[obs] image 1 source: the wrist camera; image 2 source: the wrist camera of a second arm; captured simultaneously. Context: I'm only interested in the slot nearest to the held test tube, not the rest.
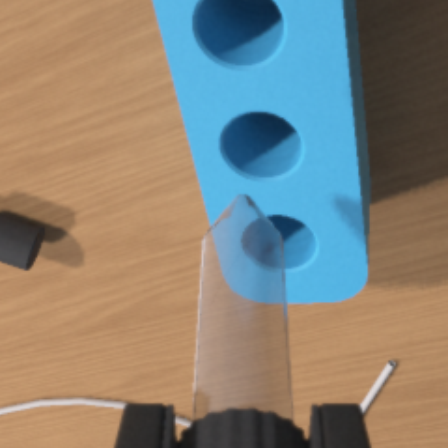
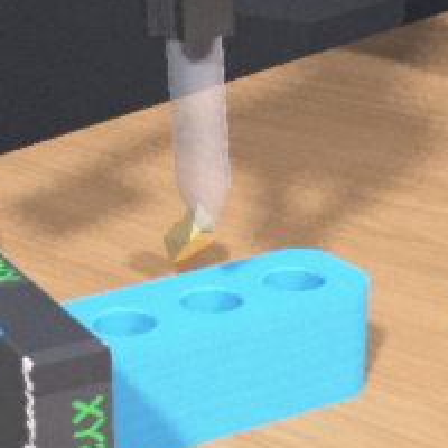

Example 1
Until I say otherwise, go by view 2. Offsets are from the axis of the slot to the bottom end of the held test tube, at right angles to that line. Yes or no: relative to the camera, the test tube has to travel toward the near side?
No
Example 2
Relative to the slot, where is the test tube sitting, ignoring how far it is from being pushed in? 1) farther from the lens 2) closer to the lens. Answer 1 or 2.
2
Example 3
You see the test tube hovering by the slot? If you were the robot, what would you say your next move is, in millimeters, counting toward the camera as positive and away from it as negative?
-1.4 mm
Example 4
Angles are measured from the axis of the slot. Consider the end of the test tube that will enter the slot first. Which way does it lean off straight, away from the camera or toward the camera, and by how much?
Toward the camera, 7.7°
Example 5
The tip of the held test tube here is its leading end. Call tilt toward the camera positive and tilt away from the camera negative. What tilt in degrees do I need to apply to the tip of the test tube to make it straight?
-7.7°
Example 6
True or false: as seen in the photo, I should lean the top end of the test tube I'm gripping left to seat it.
False
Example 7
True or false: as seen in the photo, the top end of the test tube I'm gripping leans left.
True
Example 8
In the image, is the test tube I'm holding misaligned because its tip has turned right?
Yes
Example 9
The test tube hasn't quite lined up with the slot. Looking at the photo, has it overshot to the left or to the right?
It has overshot to the left.
